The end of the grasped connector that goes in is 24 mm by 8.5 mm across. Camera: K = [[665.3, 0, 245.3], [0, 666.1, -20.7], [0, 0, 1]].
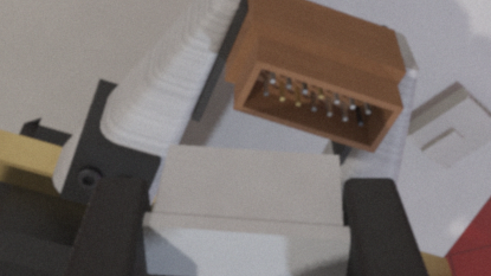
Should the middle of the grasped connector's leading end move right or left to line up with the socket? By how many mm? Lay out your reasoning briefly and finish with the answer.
Leading end at (253, 170), socket at (318, 109)
Gap along the axis ≈ 18.4 mm
Pushed straight in, it lands at (255, 88)
Its miss has a component of 62.1 px left
Scale that way ≈ 5.89 px/mm
Offset = 62.1 / 5.89 = 10.5 mm
Answer: 10.5 mm right
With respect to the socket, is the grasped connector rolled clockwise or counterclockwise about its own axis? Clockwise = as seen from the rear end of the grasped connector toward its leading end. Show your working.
Across its leading end, its midline runs from (171, 164) to (336, 175)
Matched to the socket, that would run from (175, 143) to (329, 196)
So it's rolled about 21° counterclockwise
Answer: Counterclockwise
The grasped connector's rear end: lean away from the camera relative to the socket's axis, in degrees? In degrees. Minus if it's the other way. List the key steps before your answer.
If it were straight, the grasped connector would be seen about 46° from end-on
It's seen about 45° from end-on
Its rear end leans 46 - 45 = 1° toward the camera, so its leading end points away from the camera
Answer: -1
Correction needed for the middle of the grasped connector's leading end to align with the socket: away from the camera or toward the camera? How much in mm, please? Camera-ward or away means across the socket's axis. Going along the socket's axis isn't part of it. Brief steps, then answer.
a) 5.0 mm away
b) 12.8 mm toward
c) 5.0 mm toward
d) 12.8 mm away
Leading end at (253, 170), socket at (318, 109)
Gap along the axis ≈ 18.4 mm
Pushed straight in, it lands at (255, 88)
Its miss has a component of 22.9 px toward the camera
Scale that way ≈ 4.54 px/mm
Offset = 22.9 / 4.54 = 5.0 mm
Answer: a
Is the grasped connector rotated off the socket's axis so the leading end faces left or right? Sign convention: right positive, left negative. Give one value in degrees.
3
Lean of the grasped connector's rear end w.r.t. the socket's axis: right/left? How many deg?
3° left
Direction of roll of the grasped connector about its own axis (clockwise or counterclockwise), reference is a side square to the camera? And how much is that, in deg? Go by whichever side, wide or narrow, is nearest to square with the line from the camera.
3° counterclockwise
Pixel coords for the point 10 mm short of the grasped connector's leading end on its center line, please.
(247, 226)
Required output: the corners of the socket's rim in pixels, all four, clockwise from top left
(261, 68), (394, 111), (370, 146), (242, 106)
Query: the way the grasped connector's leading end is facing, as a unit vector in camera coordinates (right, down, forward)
[0.08, -0.48, 0.87]
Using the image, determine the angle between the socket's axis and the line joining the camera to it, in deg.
42
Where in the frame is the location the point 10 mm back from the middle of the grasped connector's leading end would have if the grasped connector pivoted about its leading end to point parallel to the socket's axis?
(251, 227)
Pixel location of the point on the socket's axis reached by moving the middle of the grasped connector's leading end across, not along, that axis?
(326, 193)
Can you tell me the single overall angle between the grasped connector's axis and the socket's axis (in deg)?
3
